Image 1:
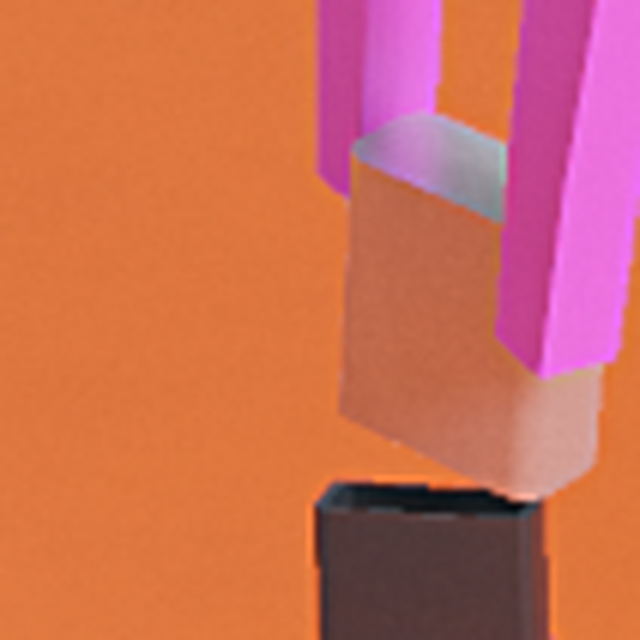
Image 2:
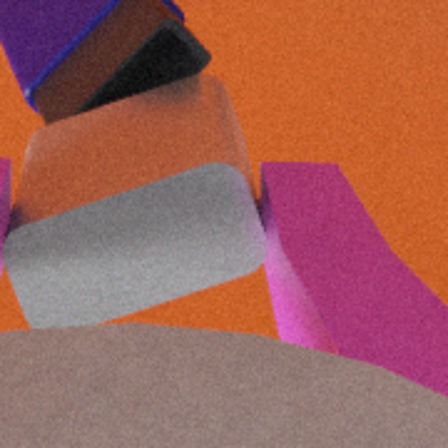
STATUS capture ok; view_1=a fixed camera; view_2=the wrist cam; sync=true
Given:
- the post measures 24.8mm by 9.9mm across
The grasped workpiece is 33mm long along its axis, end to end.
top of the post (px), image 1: (429, 499)
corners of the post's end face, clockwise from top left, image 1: (333, 479), (548, 490), (528, 520), (309, 508)
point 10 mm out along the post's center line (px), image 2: (149, 124)
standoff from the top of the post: 6.9 mm
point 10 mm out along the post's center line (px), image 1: (426, 413)
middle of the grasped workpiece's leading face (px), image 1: (465, 435)
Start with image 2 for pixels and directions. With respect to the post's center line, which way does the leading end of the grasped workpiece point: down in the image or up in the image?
down
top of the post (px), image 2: (132, 98)
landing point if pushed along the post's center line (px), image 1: (467, 494)
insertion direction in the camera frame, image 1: [0.04, 0.97, 0.23]
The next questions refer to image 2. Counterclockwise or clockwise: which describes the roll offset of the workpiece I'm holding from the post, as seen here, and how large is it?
Clockwise, 25°.
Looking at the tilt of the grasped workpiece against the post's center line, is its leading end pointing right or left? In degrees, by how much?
right, 14 degrees
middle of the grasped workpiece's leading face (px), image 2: (136, 145)
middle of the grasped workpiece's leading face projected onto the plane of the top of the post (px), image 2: (125, 126)
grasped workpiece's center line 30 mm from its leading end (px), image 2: (135, 238)
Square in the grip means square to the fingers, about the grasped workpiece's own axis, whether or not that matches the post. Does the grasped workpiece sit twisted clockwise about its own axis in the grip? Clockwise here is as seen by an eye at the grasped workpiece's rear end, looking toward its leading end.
no
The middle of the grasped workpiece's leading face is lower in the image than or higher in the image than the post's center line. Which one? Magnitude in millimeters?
lower, 4.3 mm
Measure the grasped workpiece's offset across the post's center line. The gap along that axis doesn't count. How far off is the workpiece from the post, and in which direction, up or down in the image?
4.3 mm down
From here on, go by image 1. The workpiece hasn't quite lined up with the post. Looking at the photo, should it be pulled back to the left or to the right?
It should be pulled back to the left.
